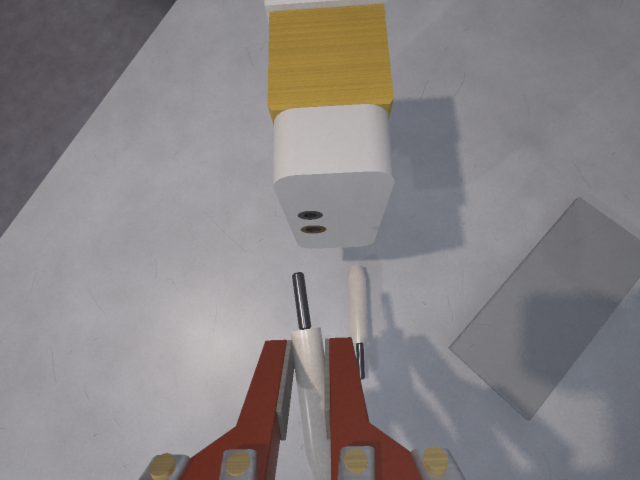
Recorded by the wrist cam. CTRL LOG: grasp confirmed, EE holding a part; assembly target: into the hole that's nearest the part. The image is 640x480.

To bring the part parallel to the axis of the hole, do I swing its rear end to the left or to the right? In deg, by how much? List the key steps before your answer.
Leading end at (297, 272)
50 mm back along its center line: (320, 442)
If it were straight, that would be at (299, 446)
The difference has a component of 21.9 px to the right
At about 3.49 px/mm, that's 21.9 / 3.49 = 6.3 mm
Its rear end leans asin(6.3 / 50) = 7° that way, so its leading end points to the left
Final answer: left, 7°
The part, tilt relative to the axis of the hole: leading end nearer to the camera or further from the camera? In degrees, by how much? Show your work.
Leading end at (297, 272)
50 mm back along its center line: (320, 442)
If it were straight, that would be at (299, 446)
The difference has a component of 1.7 px further from the camera
At about 0.98 px/mm, that's 1.7 / 0.98 = 1.7 mm
Its rear end leans asin(1.7 / 50) = 2° that way, so its leading end points nearer to the camera
Final answer: nearer, 2°
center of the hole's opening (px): (310, 215)
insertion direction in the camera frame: [-0.03, -0.96, 0.29]
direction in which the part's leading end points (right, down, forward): [-0.15, -0.96, 0.24]
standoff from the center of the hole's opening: 19.9 mm
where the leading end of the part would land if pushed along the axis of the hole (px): (297, 215)
